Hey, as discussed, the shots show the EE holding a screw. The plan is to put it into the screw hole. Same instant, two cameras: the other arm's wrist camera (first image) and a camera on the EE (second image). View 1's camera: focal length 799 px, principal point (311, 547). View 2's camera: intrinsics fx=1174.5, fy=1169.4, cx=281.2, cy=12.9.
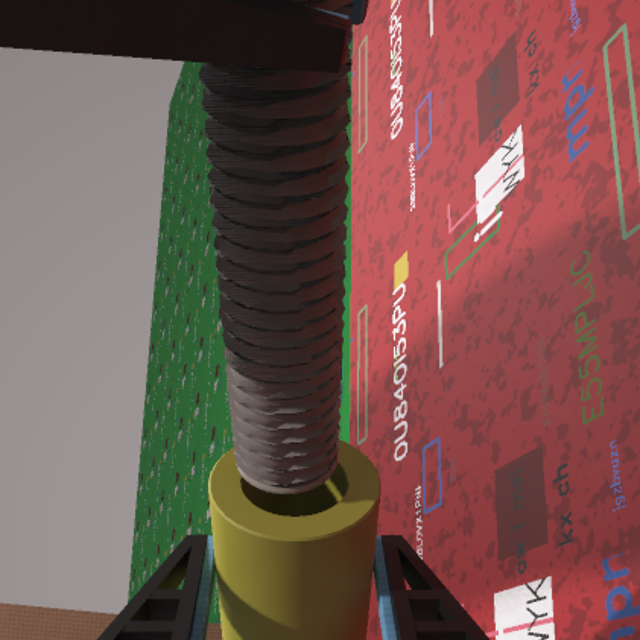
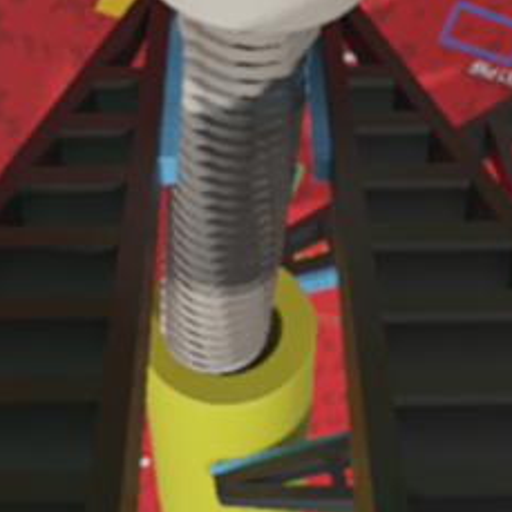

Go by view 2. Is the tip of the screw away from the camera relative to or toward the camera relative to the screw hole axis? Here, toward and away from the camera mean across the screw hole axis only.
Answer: Toward
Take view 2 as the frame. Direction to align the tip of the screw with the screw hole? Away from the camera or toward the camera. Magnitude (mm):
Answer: Away, 1.8 mm
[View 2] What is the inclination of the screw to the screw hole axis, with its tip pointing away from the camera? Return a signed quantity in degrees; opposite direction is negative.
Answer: 0
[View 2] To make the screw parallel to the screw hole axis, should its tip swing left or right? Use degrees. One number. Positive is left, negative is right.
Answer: -5
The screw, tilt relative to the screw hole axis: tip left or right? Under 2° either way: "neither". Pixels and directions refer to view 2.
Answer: Left
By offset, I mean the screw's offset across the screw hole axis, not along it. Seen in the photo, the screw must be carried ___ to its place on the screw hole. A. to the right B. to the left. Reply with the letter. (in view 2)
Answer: A
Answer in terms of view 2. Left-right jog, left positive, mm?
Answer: -2.3 mm
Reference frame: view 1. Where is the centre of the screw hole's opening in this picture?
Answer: (294, 480)
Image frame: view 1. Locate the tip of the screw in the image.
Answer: (287, 460)
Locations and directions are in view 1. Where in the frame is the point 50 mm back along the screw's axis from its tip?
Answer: (279, 200)
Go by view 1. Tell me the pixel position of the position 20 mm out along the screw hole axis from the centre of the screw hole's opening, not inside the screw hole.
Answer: (295, 390)
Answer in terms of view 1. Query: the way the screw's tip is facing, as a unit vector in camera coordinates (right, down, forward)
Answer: [0.00, 0.66, 0.75]
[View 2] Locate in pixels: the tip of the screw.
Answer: (214, 325)
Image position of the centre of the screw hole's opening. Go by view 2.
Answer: (227, 325)
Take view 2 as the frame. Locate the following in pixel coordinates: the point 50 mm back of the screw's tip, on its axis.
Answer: (233, 151)
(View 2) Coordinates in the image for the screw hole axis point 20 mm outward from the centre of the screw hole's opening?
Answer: (225, 262)
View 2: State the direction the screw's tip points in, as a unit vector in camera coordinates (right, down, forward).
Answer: [-0.10, 0.72, 0.69]
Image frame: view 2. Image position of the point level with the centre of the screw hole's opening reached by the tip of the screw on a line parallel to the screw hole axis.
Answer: (215, 334)
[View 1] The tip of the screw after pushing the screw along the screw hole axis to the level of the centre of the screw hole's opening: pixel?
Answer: (287, 472)
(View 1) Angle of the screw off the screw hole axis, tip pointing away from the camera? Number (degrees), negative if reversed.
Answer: 5
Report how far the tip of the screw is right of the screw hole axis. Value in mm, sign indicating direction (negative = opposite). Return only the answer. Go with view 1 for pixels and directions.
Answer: -1.5
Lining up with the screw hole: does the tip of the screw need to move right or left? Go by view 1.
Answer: Right
